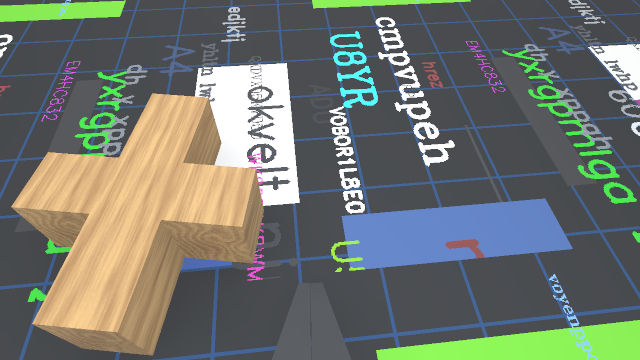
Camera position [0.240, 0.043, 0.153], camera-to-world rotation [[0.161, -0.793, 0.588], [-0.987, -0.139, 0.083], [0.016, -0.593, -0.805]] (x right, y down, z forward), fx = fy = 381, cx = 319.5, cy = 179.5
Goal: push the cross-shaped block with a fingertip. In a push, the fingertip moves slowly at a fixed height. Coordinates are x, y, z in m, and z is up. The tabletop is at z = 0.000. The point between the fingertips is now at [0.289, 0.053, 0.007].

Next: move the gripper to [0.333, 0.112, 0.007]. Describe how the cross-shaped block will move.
It slides, and turns counterclockwise by about 30° (seen from above).

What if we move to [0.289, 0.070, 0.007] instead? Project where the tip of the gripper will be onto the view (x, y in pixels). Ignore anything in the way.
[265, 291]
